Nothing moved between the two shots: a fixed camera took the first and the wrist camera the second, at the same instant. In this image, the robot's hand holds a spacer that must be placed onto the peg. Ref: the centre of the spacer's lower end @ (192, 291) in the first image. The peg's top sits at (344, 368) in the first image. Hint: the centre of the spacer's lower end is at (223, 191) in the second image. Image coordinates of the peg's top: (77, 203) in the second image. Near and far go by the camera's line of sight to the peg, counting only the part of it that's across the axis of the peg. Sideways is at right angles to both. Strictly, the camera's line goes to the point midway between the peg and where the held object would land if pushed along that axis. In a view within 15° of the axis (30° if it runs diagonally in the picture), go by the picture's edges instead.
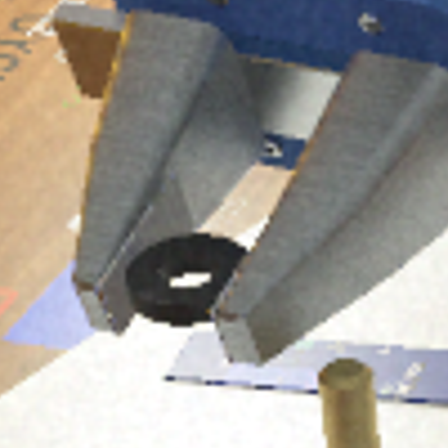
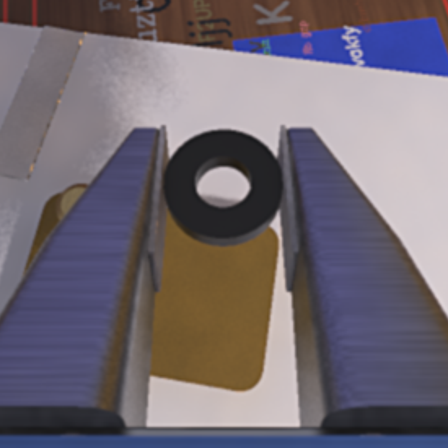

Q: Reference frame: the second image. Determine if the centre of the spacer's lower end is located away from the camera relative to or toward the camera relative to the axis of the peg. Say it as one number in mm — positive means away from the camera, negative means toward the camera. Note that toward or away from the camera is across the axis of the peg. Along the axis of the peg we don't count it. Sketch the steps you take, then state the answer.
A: The second image: leading end at (223, 191), peg at (77, 203)
The first image: leading end at (192, 291), peg at (344, 368)
Let g be the gap along the axis, d the offset away from the second image's camera, and s the offset to the right in the second image
s ≈ 29.4 mm
In the second image it looks -15.1 mm out along the axis: 0.38 g + 0.89 d - 0.27 s = -15.1
In the first image it looks 17.0 mm out along the axis: 0.86 g - 0.5 d + 0.1 s = 17.0
Solving: g = 9.3 mm, d = -12.0 mm
Answer: -12.0

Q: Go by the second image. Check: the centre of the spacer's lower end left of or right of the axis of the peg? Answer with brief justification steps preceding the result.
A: Leading end at (223, 191), peg at (77, 203)
Gap along the axis ≈ 9.4 mm
Pushed straight on, it lands at (223, 205)
Its miss has a component of 136.2 px right
Scale that way ≈ 4.63 px/mm
Offset = 136.2 / 4.63 = 29.4 mm
Answer: right

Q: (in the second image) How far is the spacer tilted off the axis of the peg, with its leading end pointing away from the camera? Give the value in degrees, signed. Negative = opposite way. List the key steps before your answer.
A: Leading end at (223, 191)
10 mm back along its center line: (222, 170)
If it were straight, that would be at (223, 173)
The difference has a component of 3.9 px away from the camera
At about 4.99 px/mm, that's 3.9 / 4.99 = 0.8 mm
Its tail end leans asin(0.8 / 10) = 5° that way, so its leading end points toward the camera
Answer: -5
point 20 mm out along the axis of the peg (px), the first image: (334, 273)
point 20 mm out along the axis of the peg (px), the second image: (54, 170)
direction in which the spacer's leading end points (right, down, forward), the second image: [0.02, 0.49, 0.87]
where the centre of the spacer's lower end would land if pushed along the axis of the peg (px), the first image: (198, 334)
